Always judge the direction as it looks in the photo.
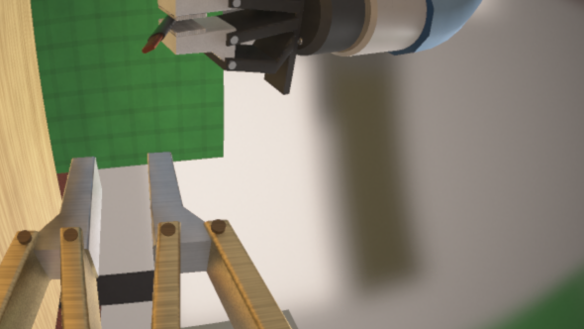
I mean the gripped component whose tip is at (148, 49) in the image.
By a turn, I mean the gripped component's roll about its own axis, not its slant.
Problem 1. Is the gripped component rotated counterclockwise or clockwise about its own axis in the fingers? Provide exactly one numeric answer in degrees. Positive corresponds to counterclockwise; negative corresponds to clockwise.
30
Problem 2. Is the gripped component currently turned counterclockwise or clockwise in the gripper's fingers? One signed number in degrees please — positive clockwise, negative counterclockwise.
-30
